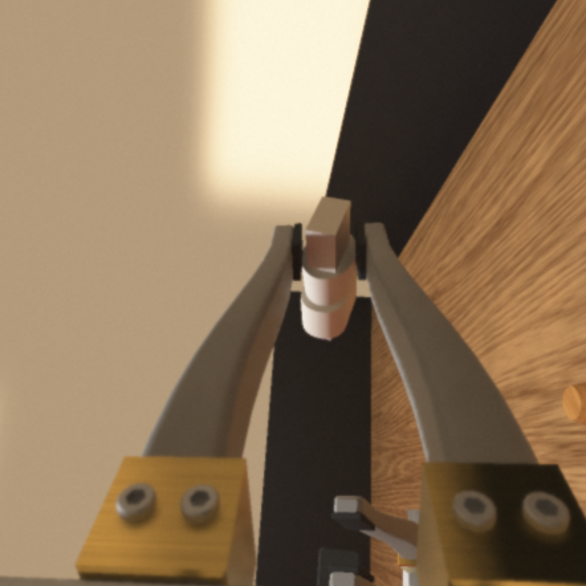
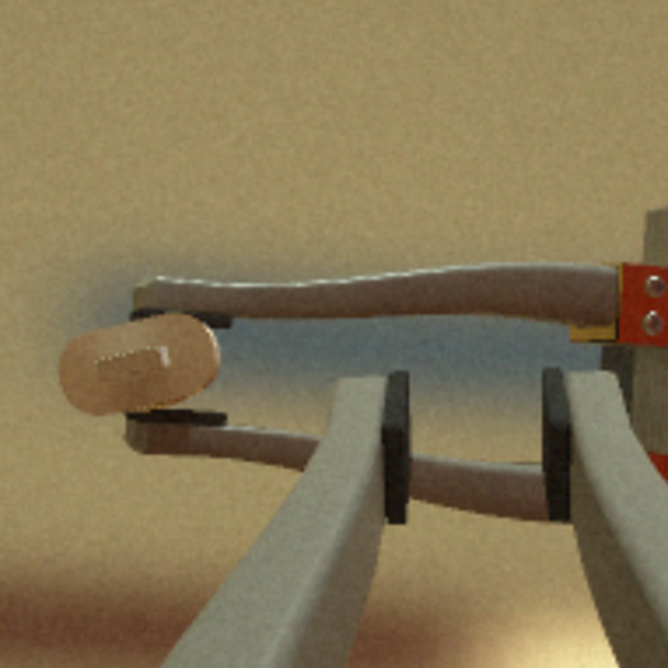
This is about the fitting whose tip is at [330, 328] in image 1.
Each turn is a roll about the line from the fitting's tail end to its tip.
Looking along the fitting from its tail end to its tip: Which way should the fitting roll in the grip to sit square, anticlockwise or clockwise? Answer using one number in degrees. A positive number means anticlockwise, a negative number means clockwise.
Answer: 17
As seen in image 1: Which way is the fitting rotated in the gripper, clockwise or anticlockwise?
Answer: Clockwise
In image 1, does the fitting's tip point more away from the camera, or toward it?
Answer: Away
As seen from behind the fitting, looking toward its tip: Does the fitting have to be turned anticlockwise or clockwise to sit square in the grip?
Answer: Anticlockwise
